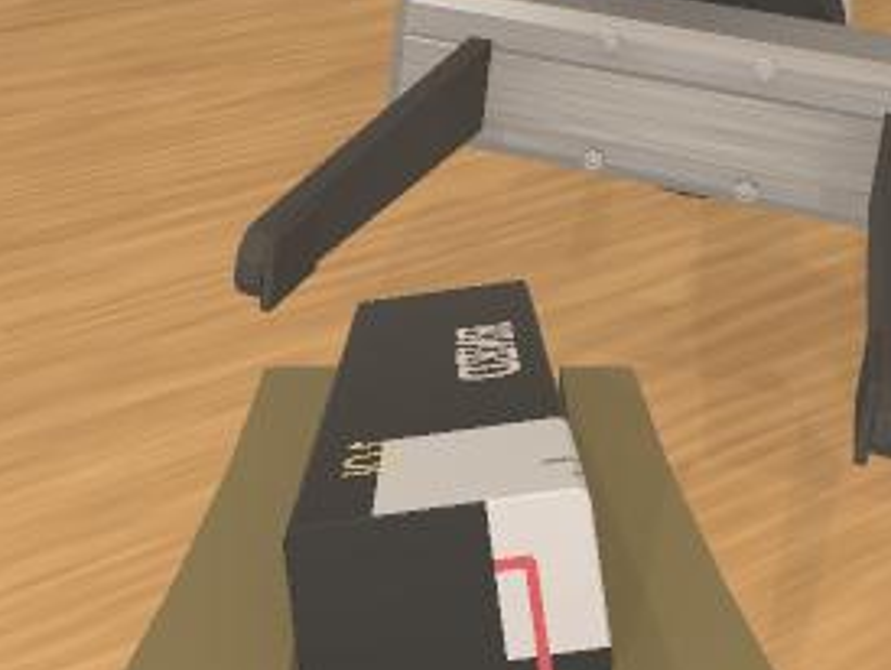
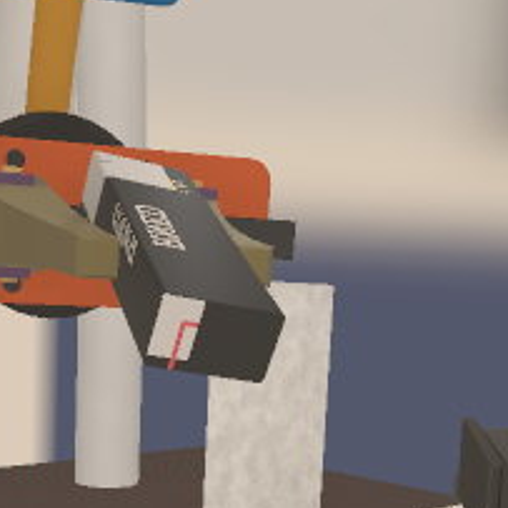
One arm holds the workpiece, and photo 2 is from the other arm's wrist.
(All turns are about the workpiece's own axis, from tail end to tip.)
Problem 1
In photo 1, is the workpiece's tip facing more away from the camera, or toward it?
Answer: Away

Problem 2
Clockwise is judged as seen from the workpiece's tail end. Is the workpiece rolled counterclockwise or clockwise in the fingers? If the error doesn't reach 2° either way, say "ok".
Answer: Counterclockwise
